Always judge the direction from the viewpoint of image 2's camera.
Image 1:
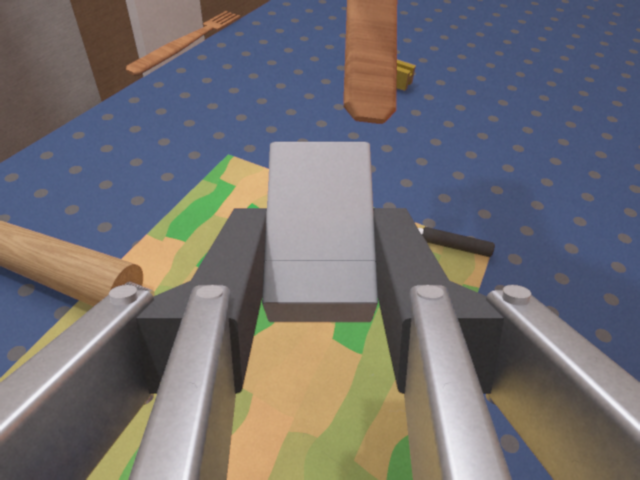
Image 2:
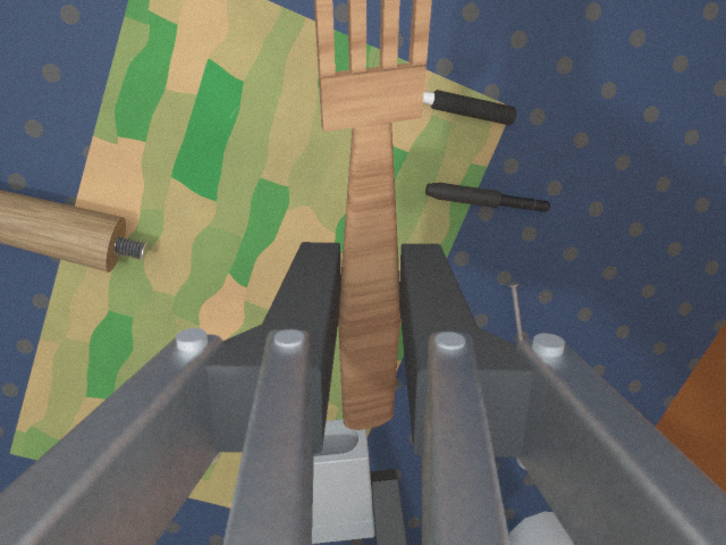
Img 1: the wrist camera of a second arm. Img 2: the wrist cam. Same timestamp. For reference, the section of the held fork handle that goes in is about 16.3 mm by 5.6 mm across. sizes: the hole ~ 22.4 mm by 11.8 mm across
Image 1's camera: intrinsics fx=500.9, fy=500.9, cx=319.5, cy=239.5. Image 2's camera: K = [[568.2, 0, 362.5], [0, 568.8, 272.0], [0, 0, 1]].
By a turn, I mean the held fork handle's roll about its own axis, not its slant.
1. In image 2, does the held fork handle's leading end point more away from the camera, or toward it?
Away
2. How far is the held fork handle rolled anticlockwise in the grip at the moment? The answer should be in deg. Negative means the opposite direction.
16
